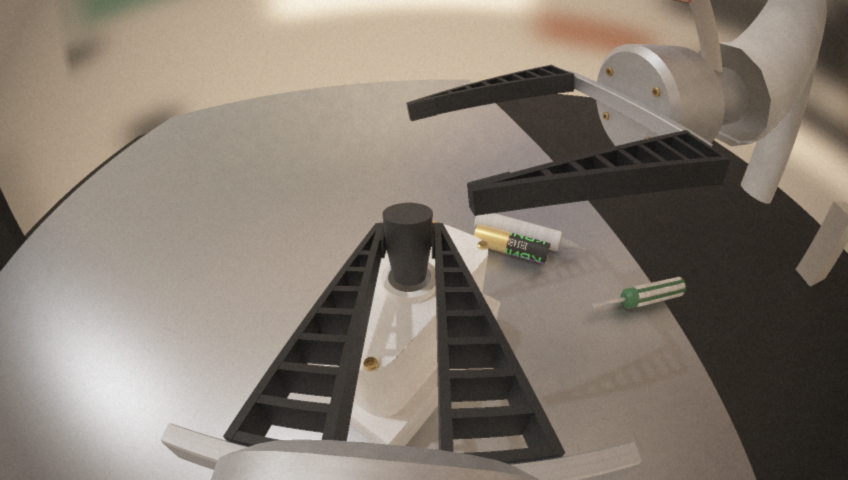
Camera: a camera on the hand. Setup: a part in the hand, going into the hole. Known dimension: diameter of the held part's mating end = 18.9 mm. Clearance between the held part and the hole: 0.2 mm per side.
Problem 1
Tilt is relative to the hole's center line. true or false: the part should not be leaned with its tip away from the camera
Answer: false

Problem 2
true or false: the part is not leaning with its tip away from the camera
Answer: true
